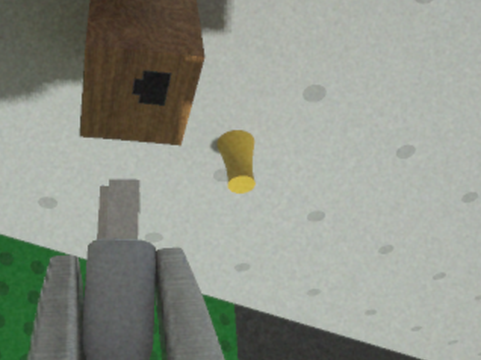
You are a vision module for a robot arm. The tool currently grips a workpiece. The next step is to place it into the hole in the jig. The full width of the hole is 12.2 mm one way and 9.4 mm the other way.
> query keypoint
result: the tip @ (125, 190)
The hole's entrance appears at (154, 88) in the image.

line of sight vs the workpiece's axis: 64°
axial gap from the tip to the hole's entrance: 0.0438 m
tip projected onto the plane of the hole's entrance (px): (127, 66)
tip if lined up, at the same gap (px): (157, 212)
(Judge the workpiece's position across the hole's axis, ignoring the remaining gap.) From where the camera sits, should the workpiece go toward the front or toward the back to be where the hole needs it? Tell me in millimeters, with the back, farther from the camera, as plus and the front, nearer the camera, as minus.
+8.4 mm
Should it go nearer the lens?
No
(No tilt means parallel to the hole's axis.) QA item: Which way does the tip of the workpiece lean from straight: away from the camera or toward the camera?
The tip leans 12° toward the camera.
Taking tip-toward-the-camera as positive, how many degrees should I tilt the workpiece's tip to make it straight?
-12 degrees
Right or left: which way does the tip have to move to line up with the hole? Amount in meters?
0.0075 m right
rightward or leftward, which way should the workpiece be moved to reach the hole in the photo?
rightward
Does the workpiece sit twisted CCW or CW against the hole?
It sits twisted 7° CCW.
